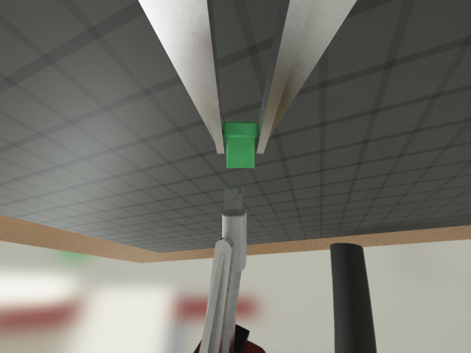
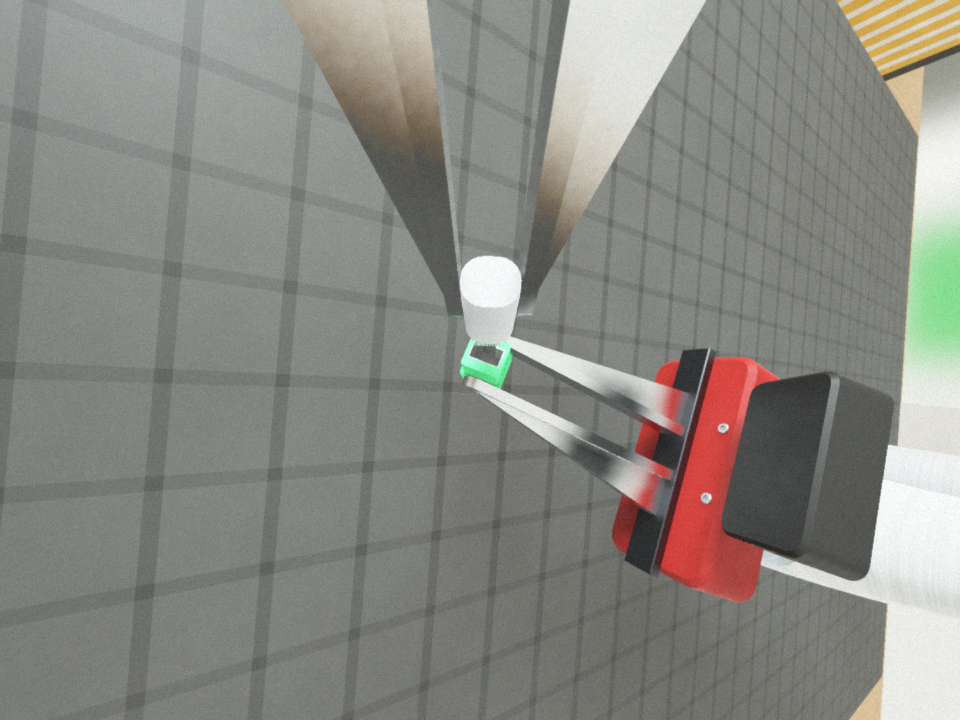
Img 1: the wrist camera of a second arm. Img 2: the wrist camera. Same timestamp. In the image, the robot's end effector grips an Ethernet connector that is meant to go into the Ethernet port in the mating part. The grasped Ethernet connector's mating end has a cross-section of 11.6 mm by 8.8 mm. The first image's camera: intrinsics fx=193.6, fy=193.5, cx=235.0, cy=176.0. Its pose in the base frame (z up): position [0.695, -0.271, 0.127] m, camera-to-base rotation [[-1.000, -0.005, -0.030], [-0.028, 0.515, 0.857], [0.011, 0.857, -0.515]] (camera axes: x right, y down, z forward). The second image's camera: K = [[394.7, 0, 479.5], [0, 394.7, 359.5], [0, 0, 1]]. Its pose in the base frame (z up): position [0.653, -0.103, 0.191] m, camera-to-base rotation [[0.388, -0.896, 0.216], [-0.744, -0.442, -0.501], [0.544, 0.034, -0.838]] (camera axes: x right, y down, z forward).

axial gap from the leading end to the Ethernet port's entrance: 12 mm
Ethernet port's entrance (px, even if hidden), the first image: (239, 167)
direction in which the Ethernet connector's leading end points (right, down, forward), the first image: [0.00, -0.99, -0.10]
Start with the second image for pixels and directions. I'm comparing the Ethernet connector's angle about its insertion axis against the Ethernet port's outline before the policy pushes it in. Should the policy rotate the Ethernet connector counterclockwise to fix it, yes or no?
No.
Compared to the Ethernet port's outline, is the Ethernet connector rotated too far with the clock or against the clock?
against
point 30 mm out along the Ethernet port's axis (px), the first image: (239, 218)
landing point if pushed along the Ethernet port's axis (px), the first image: (234, 167)
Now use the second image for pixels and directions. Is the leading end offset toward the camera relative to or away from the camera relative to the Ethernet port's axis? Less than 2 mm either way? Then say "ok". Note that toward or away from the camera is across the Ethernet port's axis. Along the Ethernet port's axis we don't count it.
away
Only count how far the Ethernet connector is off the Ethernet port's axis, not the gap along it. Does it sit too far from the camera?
Yes.
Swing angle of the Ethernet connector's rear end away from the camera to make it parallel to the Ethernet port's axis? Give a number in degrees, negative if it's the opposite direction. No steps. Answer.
+1
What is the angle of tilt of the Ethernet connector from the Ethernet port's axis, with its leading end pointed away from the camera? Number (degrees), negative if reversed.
+1
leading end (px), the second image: (489, 337)
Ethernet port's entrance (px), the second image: (486, 353)
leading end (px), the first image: (234, 187)
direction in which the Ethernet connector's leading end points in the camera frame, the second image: [0.01, 0.23, 0.97]
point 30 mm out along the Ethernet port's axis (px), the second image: (485, 328)
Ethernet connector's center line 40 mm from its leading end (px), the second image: (490, 293)
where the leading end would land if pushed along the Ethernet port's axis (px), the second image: (489, 346)
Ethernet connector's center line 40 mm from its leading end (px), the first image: (234, 253)
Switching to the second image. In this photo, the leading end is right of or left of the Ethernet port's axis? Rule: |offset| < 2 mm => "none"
none
